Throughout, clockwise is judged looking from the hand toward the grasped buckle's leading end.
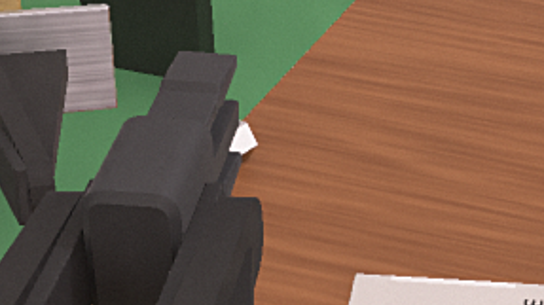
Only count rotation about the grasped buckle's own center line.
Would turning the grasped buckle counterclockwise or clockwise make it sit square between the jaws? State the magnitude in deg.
3 deg counterclockwise
